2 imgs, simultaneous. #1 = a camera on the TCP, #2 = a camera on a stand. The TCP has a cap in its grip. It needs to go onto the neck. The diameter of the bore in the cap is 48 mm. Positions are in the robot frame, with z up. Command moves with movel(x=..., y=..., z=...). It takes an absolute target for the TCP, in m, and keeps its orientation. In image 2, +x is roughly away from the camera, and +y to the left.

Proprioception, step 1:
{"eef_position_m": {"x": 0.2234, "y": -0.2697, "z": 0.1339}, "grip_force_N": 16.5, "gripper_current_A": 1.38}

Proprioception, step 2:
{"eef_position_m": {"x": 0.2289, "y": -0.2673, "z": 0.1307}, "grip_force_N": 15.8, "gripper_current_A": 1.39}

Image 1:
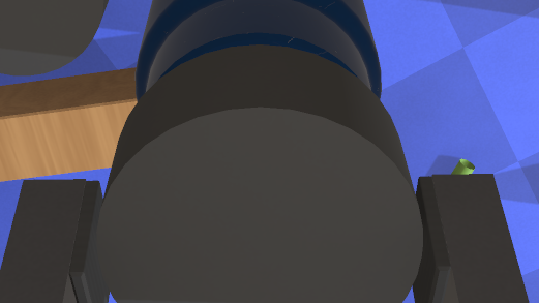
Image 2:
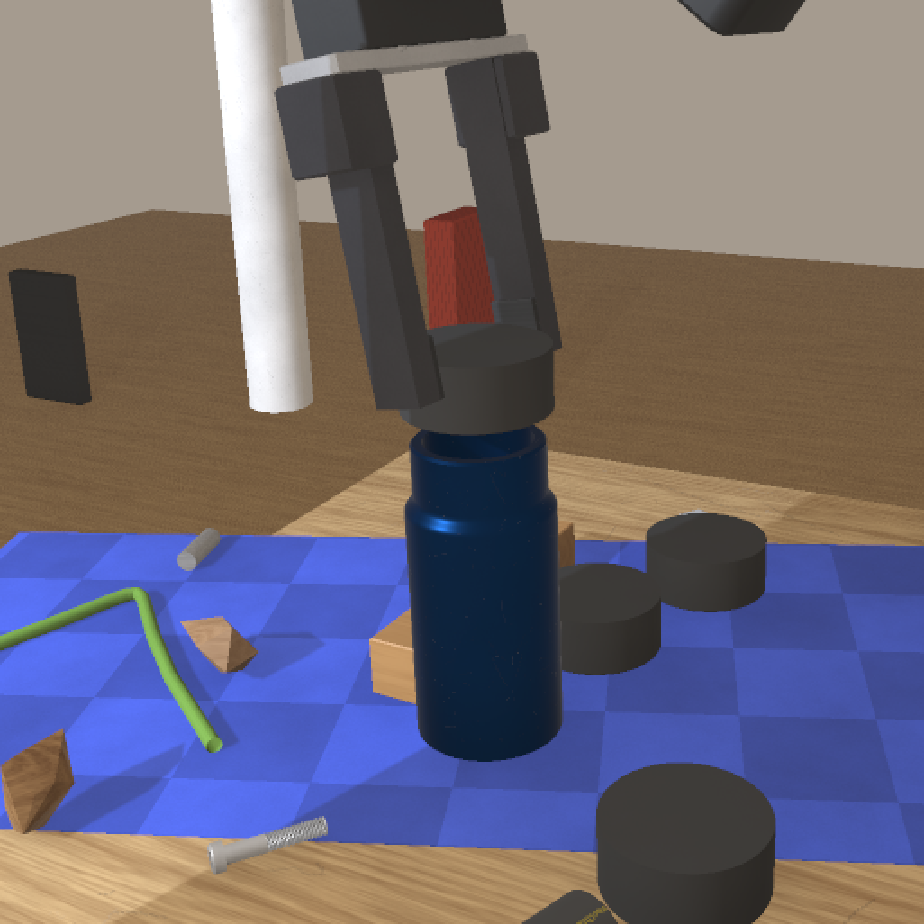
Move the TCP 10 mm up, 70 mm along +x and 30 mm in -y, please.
movel(x=0.2989, y=-0.2973, z=0.1407)

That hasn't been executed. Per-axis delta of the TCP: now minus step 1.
{"x": 0.0055, "y": 0.0024, "z": -0.0032}
